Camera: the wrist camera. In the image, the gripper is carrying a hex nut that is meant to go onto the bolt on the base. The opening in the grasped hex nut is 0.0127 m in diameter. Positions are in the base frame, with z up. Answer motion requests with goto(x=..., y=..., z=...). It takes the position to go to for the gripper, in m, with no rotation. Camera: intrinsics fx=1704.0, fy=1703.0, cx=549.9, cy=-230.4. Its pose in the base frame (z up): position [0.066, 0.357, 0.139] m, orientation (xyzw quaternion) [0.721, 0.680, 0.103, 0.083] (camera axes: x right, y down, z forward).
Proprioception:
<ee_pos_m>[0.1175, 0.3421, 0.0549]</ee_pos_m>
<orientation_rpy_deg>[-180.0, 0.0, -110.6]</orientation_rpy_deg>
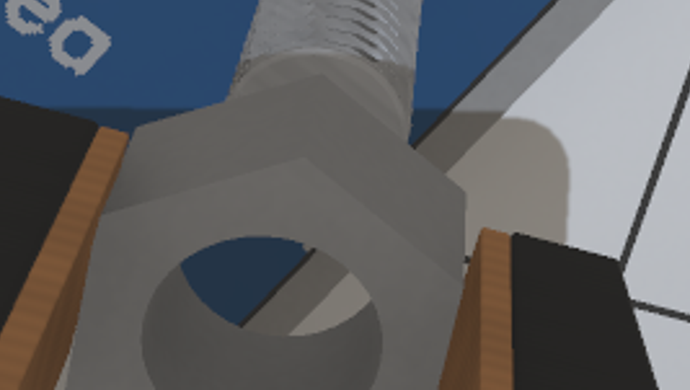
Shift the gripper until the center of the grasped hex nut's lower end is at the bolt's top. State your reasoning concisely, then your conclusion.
Now at [0.1175, 0.3421, 0.0549]
Move by [-0.0031, 0.0013, -0.0070]
x: 0.1175 - 0.0031 = 0.1144
y: 0.3421 + 0.0013 = 0.3434
z: 0.0549 - 0.0070 = 0.0479
=> goto(x=0.1144, y=0.3434, z=0.0479)
